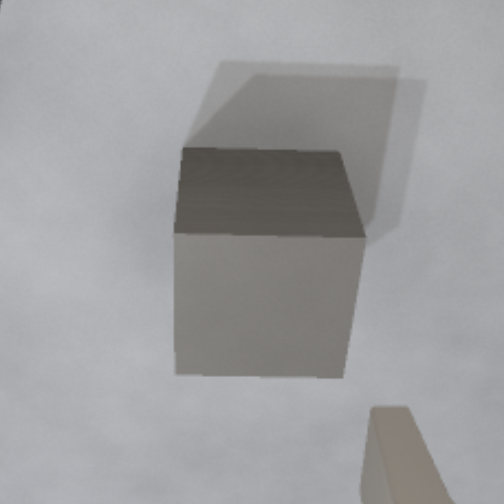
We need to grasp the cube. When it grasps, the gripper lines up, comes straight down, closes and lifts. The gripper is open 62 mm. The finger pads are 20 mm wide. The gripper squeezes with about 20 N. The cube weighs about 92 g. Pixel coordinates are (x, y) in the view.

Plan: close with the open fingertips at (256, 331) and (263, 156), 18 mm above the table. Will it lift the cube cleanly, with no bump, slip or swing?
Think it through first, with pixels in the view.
Way in: clear.
The fingers overlap it by 29 mm from their tips.
Width at the pads: 46 mm
Once gripped, the pads press on it head-on.
Weight: about 92 g
Center of mass: (260, 259), 1 mm horizontally from the middle of where it's gripped
The pads can hold that.
Answer: Yes.
